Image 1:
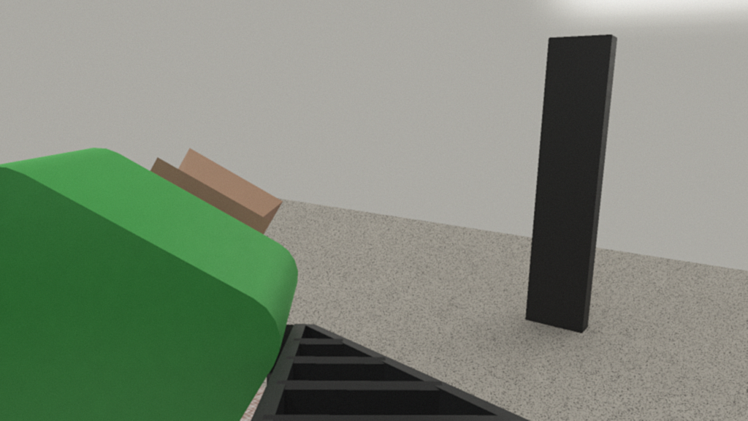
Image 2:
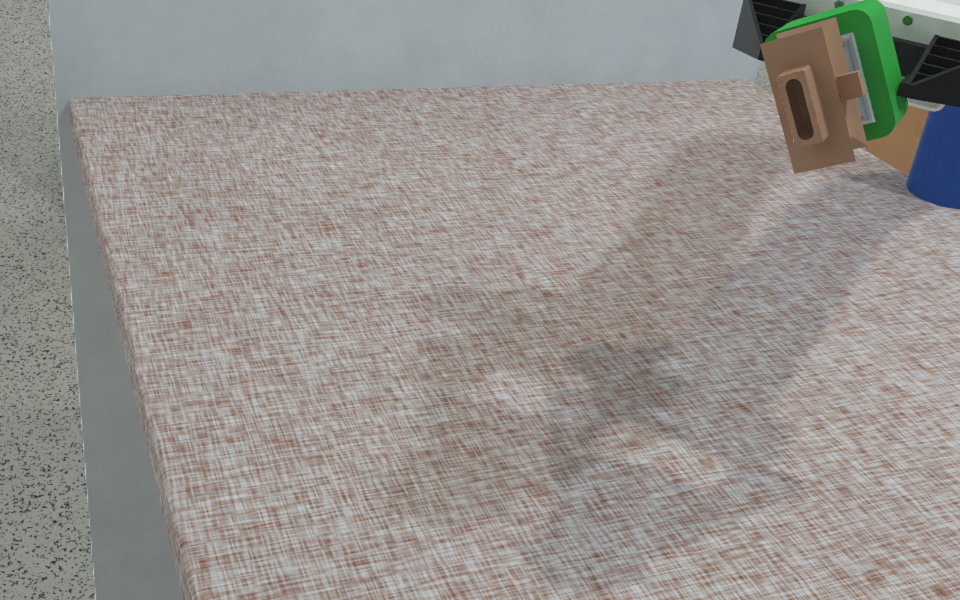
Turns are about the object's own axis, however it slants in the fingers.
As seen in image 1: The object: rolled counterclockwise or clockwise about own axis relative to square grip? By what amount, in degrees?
clockwise, 29 deg
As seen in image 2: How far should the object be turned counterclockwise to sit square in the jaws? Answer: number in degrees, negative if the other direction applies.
-29
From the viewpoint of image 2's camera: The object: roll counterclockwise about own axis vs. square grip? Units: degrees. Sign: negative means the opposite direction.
29
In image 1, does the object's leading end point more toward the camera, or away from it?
away
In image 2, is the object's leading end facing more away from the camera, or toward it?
toward
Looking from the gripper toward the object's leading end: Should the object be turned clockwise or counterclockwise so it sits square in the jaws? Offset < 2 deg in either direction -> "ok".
counterclockwise
